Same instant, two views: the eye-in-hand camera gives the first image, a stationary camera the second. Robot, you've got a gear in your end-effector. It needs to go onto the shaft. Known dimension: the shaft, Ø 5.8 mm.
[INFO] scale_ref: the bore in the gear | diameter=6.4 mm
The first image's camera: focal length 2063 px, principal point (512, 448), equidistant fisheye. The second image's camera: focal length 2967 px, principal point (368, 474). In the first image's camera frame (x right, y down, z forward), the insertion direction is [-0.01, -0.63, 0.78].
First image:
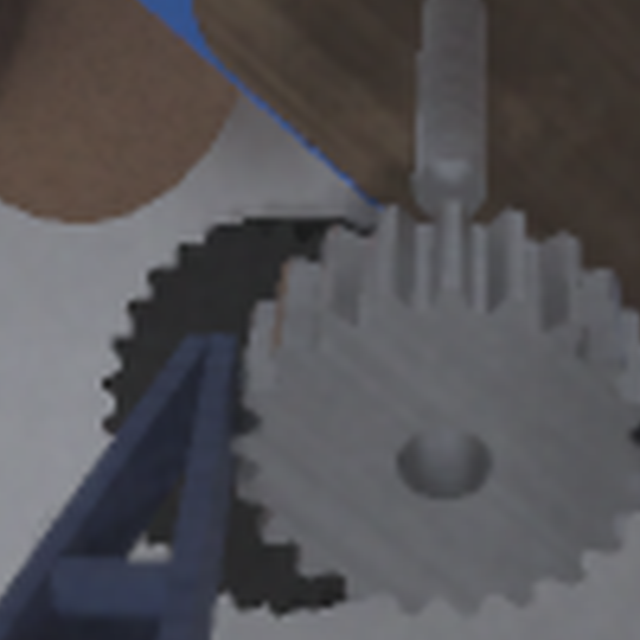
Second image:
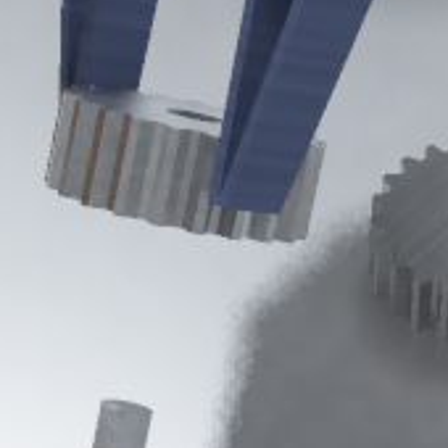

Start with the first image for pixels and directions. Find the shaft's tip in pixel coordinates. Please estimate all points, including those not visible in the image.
(449, 190)
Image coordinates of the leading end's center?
(446, 371)
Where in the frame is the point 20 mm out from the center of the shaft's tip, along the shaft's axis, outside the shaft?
(446, 336)
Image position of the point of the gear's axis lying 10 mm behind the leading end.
(444, 460)
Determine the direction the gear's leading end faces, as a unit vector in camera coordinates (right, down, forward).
[-0.01, -0.63, 0.77]
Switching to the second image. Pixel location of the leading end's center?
(176, 209)
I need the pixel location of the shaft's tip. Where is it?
(126, 406)
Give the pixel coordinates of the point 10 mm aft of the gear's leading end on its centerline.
(194, 119)
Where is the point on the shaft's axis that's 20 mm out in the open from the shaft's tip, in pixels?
(161, 229)
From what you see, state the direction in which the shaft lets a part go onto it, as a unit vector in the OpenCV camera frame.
[-0.21, 0.95, 0.22]
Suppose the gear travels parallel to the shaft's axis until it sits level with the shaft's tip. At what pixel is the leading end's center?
(137, 407)
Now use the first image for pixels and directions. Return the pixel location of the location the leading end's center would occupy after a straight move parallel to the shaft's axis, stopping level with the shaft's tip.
(450, 204)
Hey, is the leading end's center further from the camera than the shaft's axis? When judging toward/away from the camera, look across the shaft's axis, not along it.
Yes
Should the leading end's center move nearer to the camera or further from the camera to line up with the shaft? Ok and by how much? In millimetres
Nearer, 1.4 mm
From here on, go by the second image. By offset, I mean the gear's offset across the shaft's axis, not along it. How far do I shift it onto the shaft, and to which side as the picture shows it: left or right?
1.1 mm to the left
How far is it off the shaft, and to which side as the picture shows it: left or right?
1.1 mm to the right
